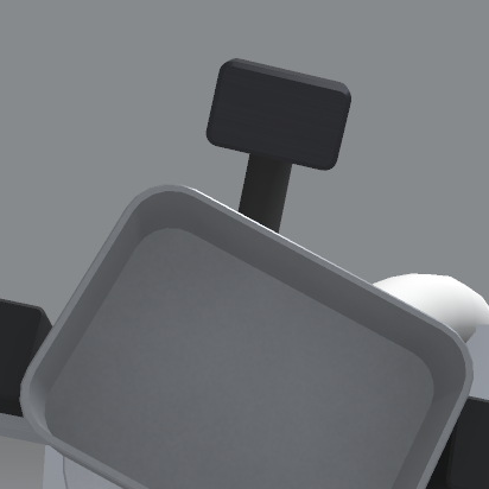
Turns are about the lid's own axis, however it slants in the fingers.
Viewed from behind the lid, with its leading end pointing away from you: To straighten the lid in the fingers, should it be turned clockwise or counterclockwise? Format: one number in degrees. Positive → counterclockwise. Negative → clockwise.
-16.8
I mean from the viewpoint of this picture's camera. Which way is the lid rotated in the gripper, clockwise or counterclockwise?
clockwise
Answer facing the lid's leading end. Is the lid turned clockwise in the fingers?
yes
